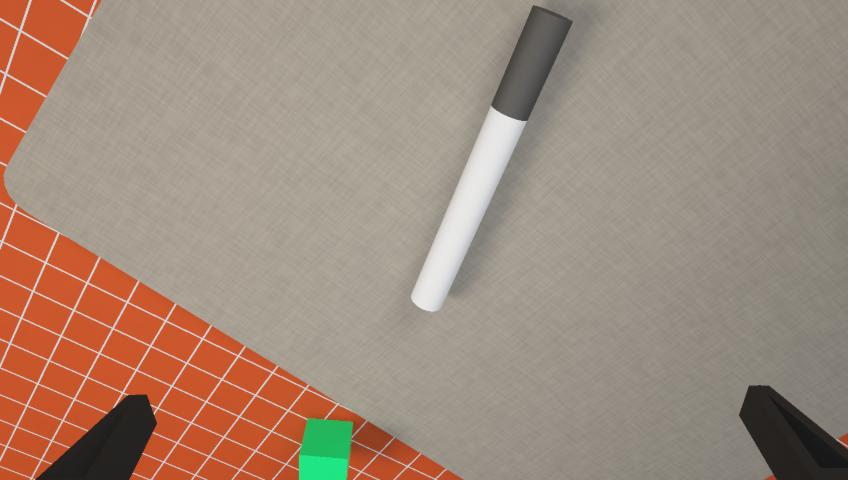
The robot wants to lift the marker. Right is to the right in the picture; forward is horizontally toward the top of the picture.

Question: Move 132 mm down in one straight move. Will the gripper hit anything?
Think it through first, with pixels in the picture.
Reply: Path of the gripper's tip: (445, 405) to (436, 143)
Height above the table: 163 mm to 31 mm
Nothing is in the way.
Answer: No.

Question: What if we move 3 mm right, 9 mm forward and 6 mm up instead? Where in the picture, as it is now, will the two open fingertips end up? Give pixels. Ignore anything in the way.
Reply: (144, 400) and (798, 390)
